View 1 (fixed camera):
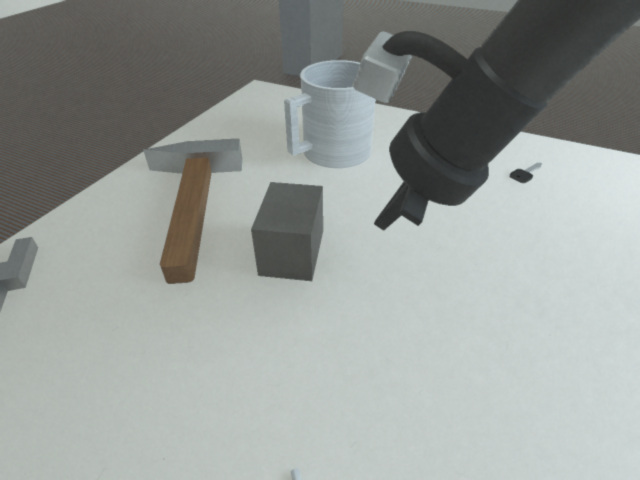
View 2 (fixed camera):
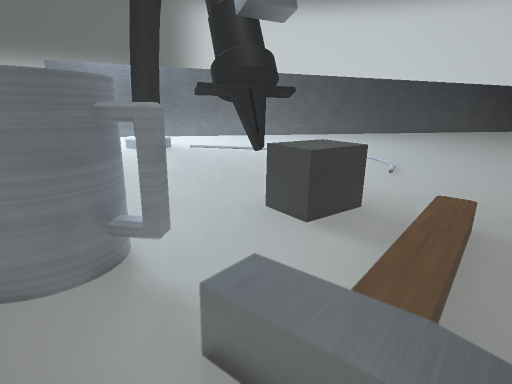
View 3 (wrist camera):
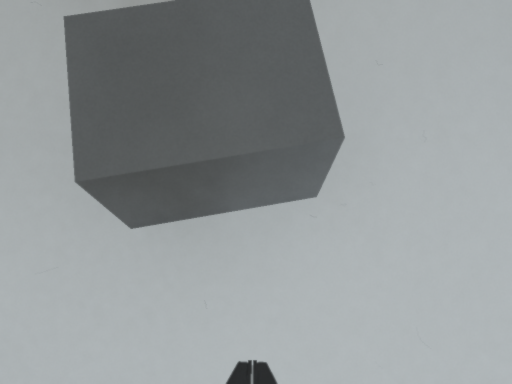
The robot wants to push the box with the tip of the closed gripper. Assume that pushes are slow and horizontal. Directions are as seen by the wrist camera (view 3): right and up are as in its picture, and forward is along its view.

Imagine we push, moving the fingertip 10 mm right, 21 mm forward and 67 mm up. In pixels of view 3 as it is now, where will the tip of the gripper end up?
(288, 120)

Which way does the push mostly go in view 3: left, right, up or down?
up

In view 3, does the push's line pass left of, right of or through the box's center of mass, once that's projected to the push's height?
Right of it

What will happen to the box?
It slides, and turns counterclockwise by about 20° (seen from above).

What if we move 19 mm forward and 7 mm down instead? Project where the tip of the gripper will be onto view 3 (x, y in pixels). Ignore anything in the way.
(253, 377)

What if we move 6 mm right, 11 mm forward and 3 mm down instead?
(275, 372)
